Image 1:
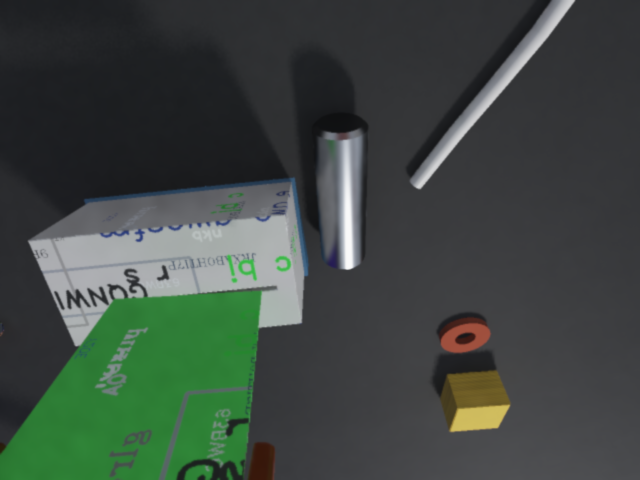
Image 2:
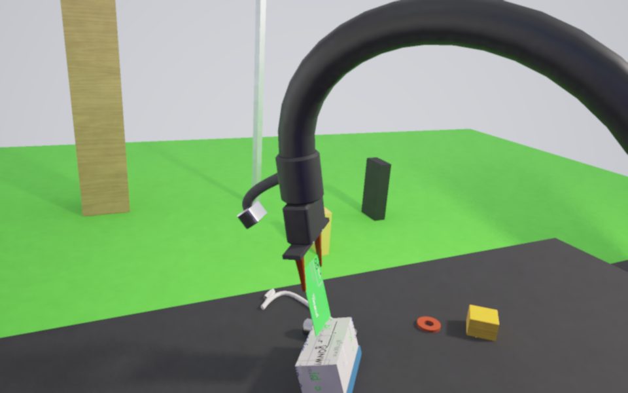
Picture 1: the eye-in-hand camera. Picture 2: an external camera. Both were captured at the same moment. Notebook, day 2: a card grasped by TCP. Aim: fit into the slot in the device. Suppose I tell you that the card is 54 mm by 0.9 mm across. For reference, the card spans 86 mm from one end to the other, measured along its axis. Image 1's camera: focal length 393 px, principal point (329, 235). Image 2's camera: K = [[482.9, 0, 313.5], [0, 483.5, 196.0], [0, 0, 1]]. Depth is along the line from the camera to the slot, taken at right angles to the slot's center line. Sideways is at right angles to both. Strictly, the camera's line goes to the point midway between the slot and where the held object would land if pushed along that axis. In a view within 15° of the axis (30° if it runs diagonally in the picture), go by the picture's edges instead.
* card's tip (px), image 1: (189, 295)
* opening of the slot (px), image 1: (210, 294)
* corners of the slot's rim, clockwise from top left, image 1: (145, 298), (275, 285), (276, 289), (146, 303)
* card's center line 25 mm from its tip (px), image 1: (172, 337)
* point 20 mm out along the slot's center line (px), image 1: (197, 323)
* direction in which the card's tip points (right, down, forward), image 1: [-0.11, -0.39, 0.91]
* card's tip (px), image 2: (323, 326)
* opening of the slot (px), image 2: (332, 333)
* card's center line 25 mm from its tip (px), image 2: (319, 308)
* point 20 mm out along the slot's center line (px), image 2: (328, 319)
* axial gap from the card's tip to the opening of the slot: 12.6 mm
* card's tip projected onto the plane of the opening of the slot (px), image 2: (325, 335)
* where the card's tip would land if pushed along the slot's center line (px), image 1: (198, 278)
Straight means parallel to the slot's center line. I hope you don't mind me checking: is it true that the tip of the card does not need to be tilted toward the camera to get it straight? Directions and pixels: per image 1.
No
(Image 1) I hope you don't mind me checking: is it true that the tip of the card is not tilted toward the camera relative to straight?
Yes
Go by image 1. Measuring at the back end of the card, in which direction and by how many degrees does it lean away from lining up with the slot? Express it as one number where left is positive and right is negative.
-3°
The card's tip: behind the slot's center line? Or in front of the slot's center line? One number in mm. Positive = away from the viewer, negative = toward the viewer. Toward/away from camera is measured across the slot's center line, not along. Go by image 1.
-4.7
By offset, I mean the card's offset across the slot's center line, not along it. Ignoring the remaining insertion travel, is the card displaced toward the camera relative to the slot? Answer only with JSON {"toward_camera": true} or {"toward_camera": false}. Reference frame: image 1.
{"toward_camera": true}
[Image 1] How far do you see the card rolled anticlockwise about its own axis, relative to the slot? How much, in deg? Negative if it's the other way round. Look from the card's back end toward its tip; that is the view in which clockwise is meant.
-6
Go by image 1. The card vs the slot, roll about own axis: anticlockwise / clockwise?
clockwise
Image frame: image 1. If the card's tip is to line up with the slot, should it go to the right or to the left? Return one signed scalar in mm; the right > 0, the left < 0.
7.2
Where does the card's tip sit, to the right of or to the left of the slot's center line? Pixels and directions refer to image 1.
left
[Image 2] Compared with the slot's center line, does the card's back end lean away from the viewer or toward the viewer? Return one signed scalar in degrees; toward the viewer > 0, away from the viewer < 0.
-4
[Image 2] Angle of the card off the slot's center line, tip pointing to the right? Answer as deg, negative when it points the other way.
-1
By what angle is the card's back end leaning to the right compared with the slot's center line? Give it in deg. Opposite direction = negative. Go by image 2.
1
